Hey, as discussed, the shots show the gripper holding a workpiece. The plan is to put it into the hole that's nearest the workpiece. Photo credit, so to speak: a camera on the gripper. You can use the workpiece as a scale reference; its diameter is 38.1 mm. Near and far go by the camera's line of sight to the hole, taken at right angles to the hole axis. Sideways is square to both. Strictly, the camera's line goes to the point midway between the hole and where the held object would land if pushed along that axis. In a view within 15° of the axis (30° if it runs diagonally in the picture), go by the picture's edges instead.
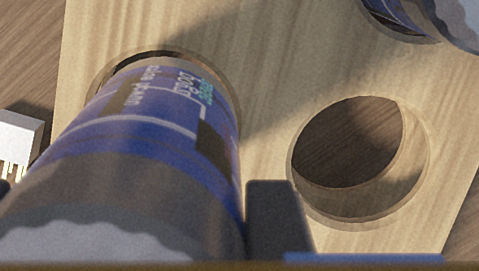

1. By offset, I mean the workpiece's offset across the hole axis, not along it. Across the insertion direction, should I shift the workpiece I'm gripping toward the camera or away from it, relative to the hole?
I should shift it away from the camera.

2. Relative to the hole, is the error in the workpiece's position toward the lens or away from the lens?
Toward the lens

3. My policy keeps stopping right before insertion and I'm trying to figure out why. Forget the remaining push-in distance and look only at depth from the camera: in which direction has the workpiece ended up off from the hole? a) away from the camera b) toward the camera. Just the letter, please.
b

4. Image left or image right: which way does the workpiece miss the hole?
Image right
